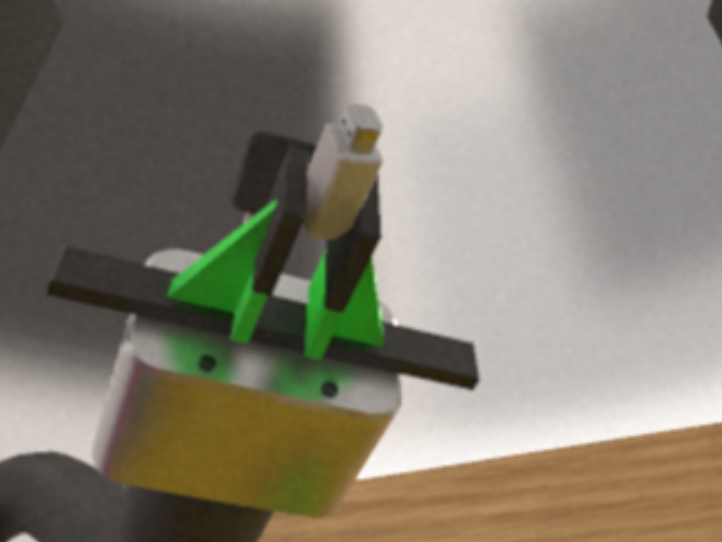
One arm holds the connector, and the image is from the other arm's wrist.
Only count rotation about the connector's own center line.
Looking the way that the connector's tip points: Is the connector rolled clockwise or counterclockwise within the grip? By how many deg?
Clockwise, 18 deg
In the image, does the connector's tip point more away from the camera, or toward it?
Toward
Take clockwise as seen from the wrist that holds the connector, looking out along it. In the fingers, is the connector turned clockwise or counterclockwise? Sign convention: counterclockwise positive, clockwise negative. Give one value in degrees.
-18
